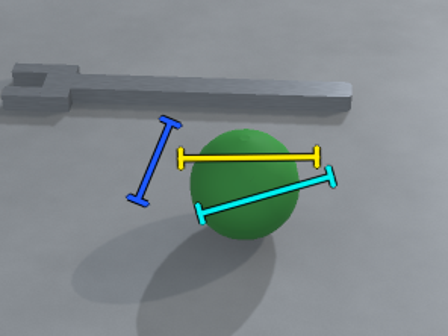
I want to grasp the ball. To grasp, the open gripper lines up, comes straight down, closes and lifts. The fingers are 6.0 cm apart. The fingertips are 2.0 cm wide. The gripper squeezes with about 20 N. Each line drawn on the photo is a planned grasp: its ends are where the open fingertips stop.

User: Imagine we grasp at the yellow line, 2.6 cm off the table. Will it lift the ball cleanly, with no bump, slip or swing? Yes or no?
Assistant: Yes
